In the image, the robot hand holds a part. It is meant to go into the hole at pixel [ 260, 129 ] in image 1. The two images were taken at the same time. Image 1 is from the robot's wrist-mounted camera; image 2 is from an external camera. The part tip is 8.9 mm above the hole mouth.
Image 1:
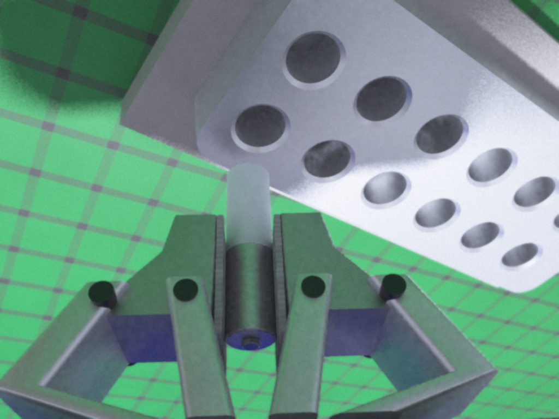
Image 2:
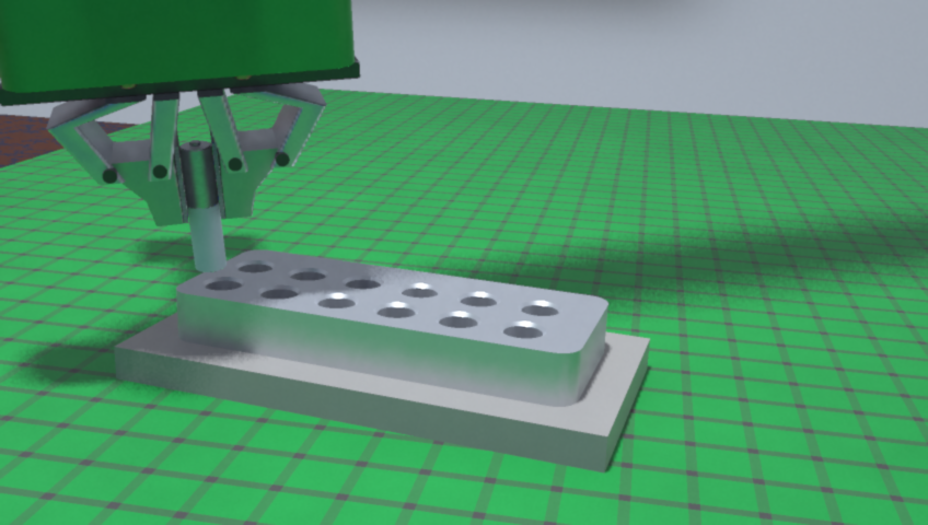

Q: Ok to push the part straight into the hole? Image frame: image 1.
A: No. Swing the part's back end 6° to the right and 7° nearer to the camera, pivoting on its tip. Move the part 5.1 mm to the right and 6.9 mm nearer to the camera. Then guide it straight in.

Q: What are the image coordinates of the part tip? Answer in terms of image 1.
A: (247, 176)

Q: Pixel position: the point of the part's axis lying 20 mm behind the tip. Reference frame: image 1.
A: (249, 242)

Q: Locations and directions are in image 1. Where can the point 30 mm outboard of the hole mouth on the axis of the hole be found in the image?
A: (276, 213)

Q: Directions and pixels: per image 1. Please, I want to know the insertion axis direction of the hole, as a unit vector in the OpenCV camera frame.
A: [-0.13, -0.70, 0.70]

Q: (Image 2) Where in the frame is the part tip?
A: (211, 266)

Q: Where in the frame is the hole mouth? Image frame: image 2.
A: (223, 283)

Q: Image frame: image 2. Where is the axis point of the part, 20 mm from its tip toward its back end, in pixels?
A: (204, 213)

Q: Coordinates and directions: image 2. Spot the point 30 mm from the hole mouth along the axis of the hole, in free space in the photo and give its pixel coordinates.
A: (220, 201)

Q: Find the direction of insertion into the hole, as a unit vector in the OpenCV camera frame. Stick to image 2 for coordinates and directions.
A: [-0.04, 0.95, 0.30]

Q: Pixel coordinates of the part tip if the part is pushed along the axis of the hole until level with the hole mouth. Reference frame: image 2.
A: (212, 290)

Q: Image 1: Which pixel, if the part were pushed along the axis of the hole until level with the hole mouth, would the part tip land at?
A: (244, 153)

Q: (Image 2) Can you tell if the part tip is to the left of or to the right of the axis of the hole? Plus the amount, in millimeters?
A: 4.0 mm left

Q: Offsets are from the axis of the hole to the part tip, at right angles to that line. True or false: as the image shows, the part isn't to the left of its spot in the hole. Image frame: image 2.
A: False
